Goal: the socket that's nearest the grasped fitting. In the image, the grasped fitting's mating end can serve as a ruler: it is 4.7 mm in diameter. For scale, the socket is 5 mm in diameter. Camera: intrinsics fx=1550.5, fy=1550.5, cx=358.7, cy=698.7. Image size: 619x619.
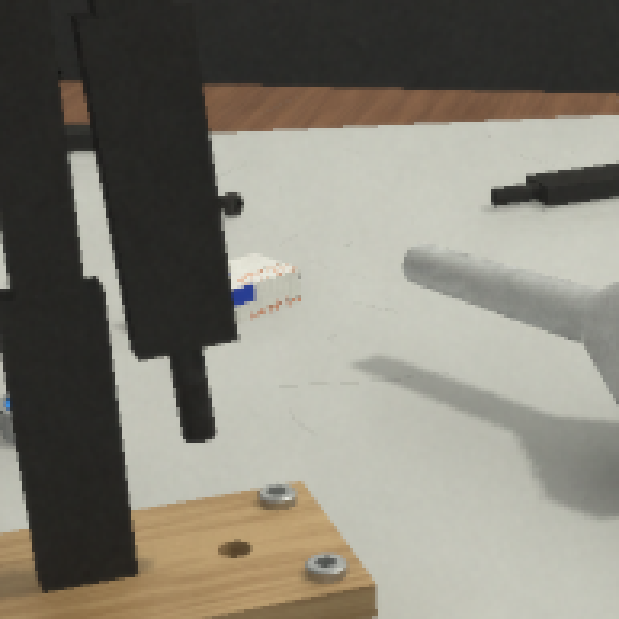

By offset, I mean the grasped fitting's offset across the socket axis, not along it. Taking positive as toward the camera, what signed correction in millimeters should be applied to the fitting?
-1.7 mm
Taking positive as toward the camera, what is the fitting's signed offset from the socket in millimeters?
+1.7 mm
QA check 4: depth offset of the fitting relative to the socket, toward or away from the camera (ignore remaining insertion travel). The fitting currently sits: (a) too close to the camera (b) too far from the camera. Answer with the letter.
a
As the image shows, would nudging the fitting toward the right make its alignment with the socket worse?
No
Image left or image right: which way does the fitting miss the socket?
Image left
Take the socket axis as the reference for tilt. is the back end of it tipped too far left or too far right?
left
